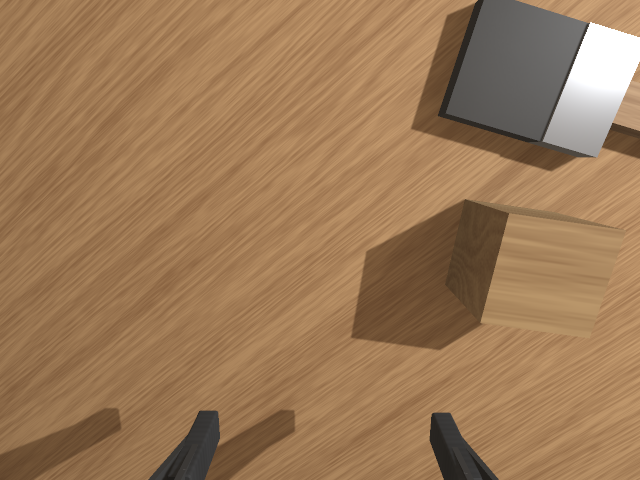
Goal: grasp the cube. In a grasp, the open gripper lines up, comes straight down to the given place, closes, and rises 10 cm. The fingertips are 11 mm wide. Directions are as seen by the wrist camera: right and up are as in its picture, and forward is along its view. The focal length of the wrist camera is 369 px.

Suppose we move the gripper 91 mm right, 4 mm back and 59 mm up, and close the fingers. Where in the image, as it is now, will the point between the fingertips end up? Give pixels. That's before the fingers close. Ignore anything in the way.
(562, 278)

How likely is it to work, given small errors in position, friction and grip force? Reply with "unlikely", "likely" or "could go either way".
unlikely

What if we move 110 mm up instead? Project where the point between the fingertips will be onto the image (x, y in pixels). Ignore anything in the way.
(324, 147)

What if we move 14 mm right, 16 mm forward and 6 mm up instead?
(356, 392)
